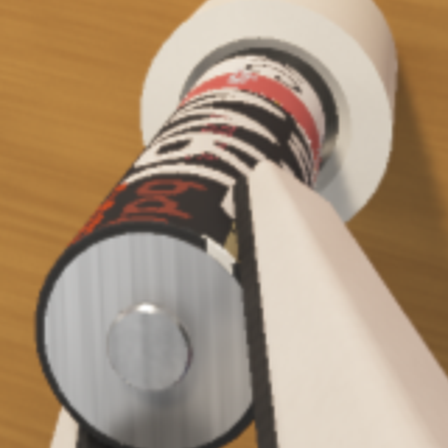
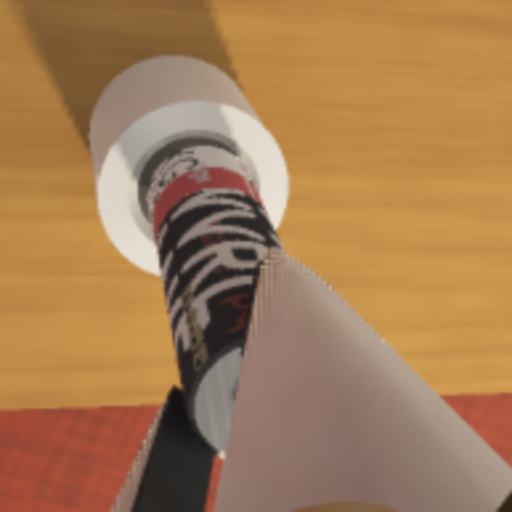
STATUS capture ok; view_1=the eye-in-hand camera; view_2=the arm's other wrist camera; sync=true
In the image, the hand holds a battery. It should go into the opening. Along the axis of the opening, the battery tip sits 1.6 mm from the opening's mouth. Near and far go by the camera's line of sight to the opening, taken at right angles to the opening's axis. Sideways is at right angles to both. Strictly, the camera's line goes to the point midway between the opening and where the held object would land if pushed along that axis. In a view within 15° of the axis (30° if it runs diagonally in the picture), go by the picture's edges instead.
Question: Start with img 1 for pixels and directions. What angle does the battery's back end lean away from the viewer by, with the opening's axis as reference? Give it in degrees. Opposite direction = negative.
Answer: -3

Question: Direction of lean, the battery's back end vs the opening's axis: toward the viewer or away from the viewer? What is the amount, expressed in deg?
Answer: Toward, 3 deg

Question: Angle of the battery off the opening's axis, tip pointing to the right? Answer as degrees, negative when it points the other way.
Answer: -1
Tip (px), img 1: [253, 125]
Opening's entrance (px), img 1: [262, 123]
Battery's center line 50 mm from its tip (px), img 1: [193, 253]
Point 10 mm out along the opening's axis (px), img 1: [252, 144]
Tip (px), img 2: [201, 195]
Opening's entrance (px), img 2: [195, 193]
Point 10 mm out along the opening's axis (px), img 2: [202, 212]
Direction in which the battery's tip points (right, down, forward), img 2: [-0.21, -0.38, 0.90]
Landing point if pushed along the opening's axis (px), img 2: [200, 192]
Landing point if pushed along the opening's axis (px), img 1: [255, 122]
